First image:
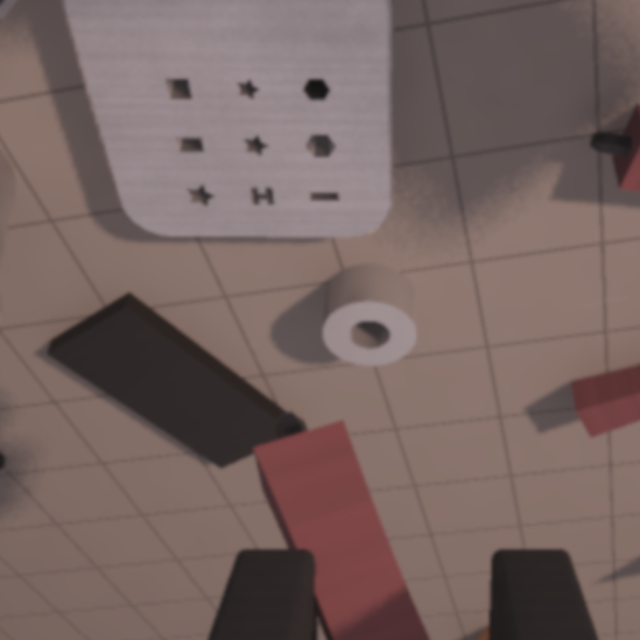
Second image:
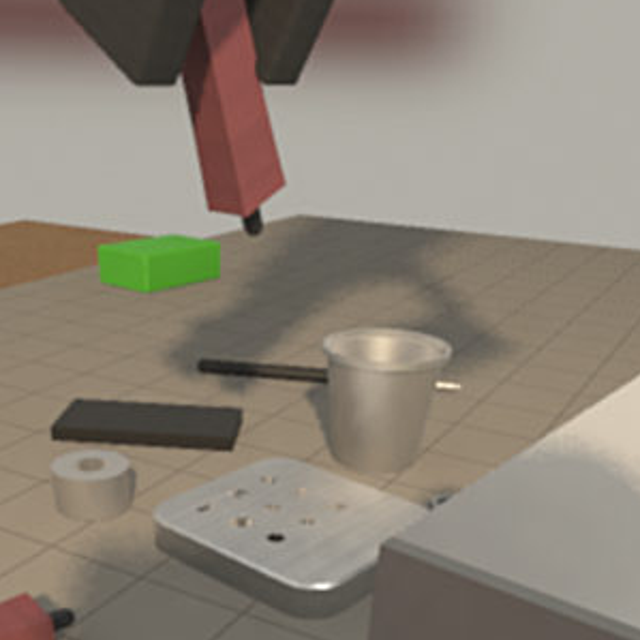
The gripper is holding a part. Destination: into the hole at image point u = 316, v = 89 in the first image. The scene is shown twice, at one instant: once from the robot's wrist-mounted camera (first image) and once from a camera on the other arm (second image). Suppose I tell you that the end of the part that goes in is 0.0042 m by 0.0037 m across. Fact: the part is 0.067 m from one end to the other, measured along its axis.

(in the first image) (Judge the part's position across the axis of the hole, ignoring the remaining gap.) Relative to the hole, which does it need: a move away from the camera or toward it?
toward

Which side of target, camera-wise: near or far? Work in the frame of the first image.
Far.

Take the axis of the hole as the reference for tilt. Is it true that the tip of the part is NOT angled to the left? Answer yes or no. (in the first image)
no

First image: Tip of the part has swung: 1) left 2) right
1

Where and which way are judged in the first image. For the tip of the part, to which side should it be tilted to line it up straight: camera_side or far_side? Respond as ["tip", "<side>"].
["tip", "camera_side"]

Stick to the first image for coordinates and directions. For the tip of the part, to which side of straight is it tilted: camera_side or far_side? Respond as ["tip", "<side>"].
["tip", "far_side"]
